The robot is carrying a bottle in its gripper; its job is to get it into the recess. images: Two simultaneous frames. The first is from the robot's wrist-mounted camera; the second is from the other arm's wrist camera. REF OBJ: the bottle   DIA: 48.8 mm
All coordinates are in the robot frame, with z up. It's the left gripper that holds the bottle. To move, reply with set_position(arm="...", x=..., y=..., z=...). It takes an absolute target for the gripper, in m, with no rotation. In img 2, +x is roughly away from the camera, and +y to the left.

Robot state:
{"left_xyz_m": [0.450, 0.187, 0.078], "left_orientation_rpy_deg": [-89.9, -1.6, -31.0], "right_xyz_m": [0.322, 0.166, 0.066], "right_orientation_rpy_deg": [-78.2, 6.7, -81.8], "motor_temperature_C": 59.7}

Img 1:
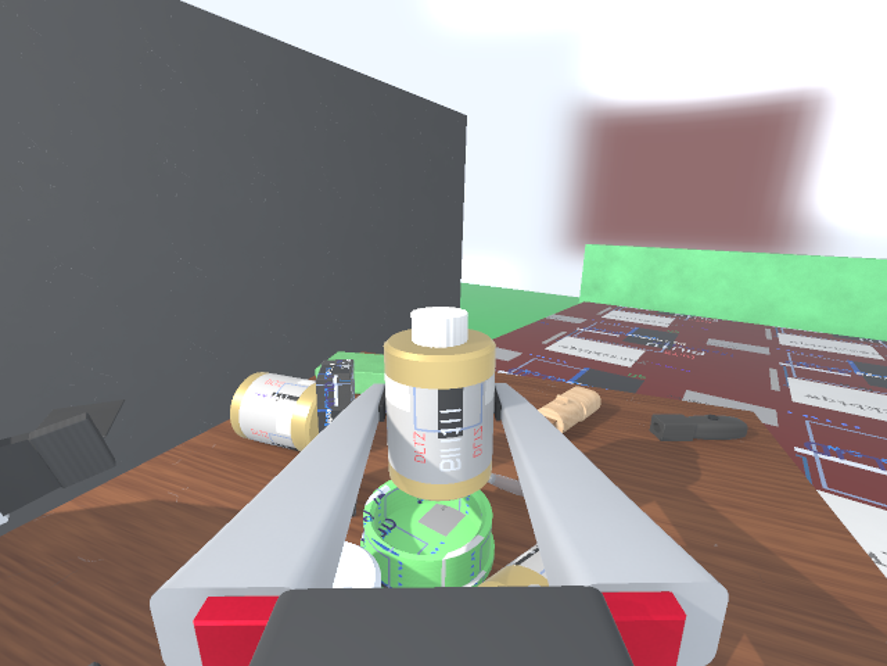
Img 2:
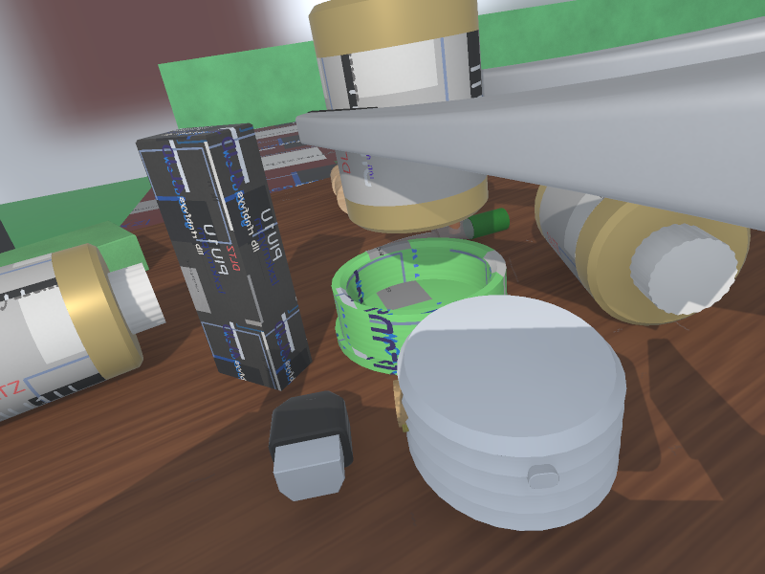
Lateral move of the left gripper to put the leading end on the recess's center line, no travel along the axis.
set_position(arm="left", x=0.445, y=0.189, z=0.078)
